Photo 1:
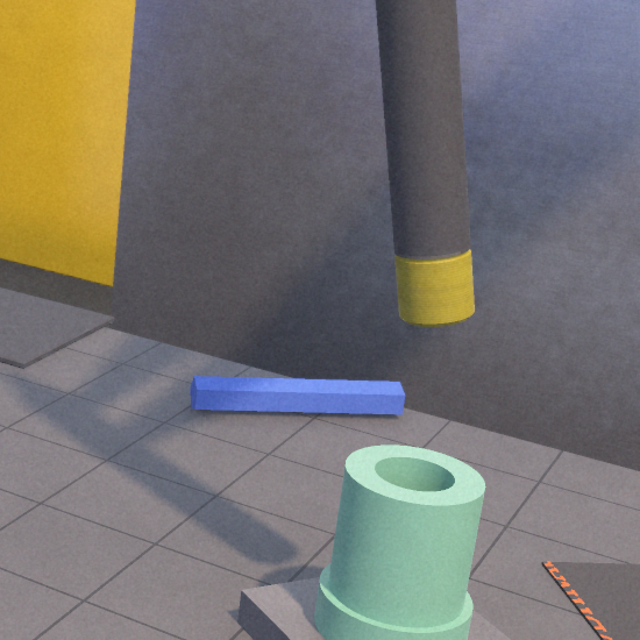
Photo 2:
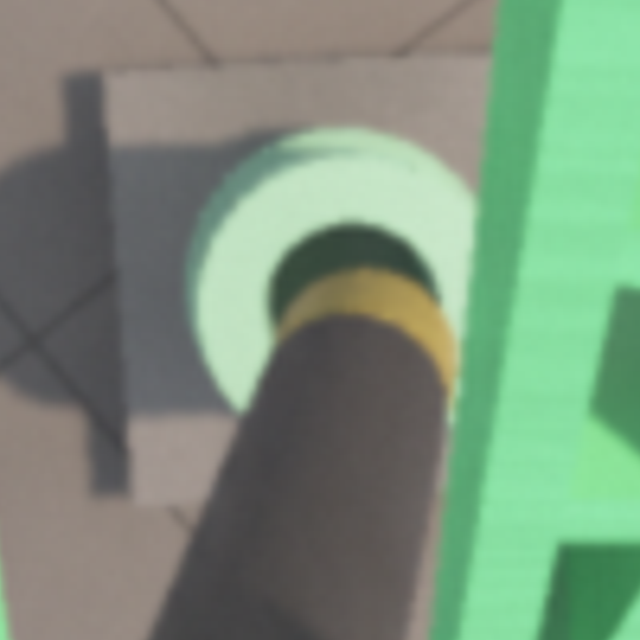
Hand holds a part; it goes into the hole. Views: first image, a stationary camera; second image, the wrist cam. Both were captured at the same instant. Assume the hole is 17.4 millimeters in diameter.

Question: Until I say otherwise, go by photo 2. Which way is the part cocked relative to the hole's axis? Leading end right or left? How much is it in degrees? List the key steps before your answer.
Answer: Leading end at [367, 354]
50 mm back along its center line: [307, 553]
If it were straight, that would be at [397, 432]
The difference has a component of 88.3 px left
At about 14.88 px/mm, that's 88.3 / 14.88 = 5.9 mm
Its back end leans asin(5.9 / 50) = 7° that way, so its leading end points right
Answer: Right, 7°
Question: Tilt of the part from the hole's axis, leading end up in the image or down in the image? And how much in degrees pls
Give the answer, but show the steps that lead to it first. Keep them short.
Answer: Leading end at [367, 354]
50 mm back along its center line: [307, 553]
If it were straight, that would be at [397, 432]
The difference has a component of 124.2 px down in the image
At about 14.57 px/mm, that's 124.2 / 14.57 = 8.5 mm
Its back end leans asin(8.5 / 50) = 10° that way, so its leading end points up in the image
Answer: Up, 10°
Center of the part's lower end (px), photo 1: [436, 317]
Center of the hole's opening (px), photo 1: [414, 473]
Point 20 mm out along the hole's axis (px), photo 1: [428, 390]
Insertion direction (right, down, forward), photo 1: [-0.06, 0.94, 0.32]
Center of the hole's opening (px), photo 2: [352, 308]
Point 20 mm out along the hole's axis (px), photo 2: [360, 327]
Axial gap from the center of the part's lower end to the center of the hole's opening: 36.8 mm
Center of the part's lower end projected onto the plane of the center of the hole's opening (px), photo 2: [352, 316]
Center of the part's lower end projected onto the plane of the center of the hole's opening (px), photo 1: [411, 474]
